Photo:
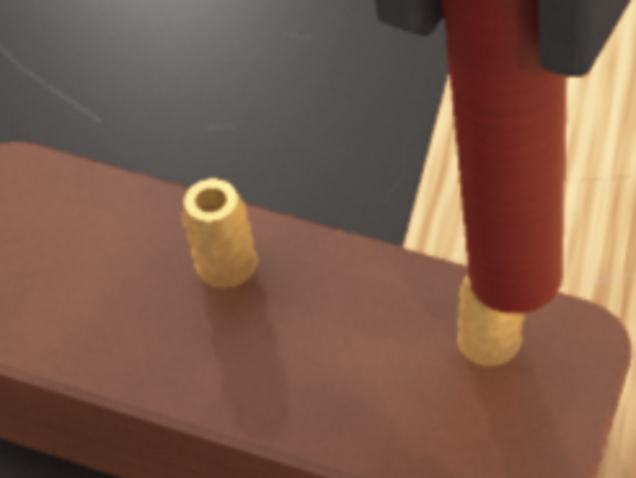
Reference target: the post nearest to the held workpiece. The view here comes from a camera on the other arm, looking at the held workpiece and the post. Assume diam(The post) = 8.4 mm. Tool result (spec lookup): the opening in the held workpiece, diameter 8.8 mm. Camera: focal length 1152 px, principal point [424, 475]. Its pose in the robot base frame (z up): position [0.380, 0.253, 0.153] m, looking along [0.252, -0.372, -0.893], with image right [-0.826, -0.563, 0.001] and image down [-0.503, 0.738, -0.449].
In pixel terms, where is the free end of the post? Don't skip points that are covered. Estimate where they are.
[494, 280]
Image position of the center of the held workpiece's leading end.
[515, 276]
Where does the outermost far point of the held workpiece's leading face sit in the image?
[519, 239]
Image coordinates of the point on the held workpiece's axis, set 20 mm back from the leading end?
[511, 161]
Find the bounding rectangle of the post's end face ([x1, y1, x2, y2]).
[467, 258, 521, 302]
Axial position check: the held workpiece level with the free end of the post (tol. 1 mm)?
Yes
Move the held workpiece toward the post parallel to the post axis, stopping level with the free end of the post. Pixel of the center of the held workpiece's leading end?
[515, 280]
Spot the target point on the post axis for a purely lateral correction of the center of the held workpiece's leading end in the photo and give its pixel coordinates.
[494, 276]
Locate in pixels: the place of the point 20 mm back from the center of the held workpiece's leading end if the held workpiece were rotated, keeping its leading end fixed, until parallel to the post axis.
[529, 163]
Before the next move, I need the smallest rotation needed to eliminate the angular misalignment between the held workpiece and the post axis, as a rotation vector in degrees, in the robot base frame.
[2, -5, 0]
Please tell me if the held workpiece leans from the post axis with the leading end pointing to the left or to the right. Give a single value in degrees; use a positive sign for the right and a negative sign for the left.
5.5
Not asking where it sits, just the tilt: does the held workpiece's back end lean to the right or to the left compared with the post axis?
Left
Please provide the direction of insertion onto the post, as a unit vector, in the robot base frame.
[0.00, 0.00, -1.00]
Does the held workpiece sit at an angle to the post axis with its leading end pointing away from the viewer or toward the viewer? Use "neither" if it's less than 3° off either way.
neither
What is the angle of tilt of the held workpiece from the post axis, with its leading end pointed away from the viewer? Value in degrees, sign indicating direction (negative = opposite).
-0.3
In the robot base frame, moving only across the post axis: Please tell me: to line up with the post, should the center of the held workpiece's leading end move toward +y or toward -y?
+y
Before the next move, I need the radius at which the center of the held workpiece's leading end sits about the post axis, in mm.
3
